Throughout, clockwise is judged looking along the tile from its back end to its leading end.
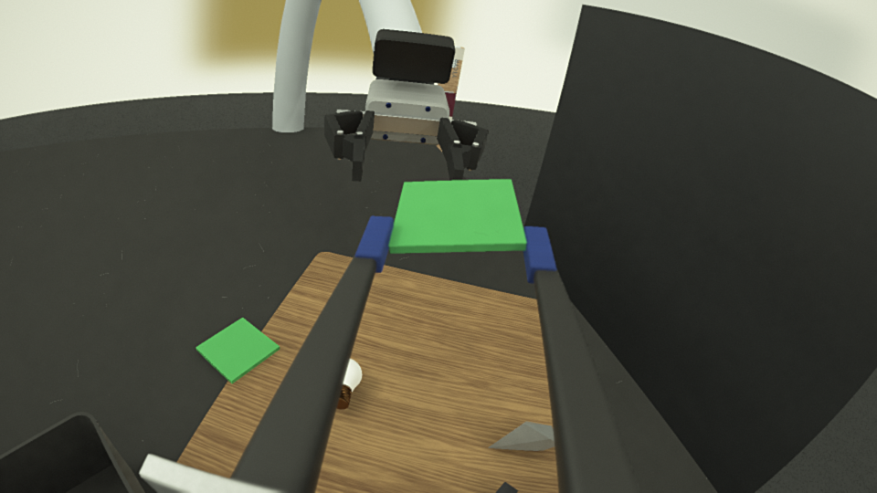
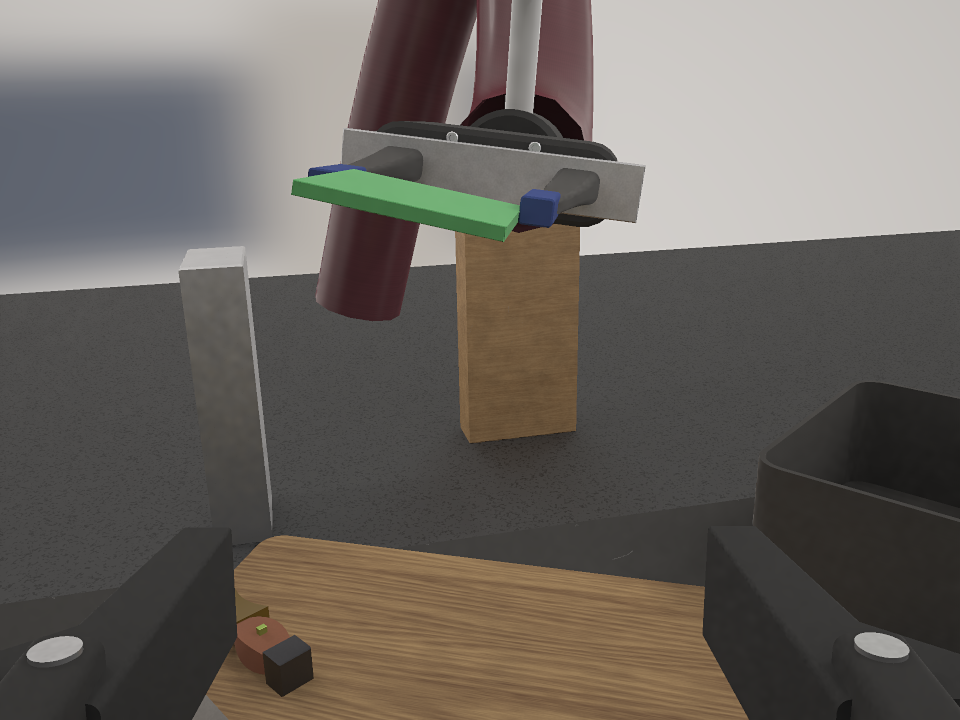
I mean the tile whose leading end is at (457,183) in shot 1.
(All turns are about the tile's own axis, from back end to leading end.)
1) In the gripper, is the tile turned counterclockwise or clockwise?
counterclockwise
